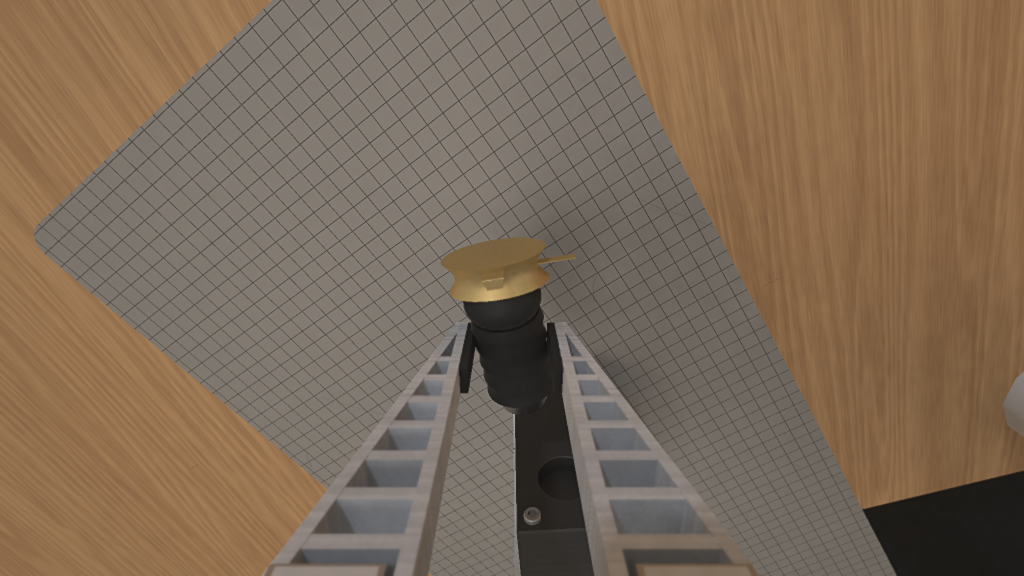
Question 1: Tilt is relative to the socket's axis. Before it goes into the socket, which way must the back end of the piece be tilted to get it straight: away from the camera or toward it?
The back end must be tilted 6.5° away from the camera.
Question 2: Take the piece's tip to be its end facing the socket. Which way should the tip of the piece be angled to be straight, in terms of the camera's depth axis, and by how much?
Toward the camera, 6.5°
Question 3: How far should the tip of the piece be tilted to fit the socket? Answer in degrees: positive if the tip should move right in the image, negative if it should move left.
-5.4°
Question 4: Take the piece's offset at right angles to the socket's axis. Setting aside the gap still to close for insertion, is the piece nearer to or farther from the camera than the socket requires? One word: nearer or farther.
farther
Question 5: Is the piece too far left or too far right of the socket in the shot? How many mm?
Left, 13 mm
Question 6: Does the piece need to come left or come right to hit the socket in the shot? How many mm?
Right, 13 mm
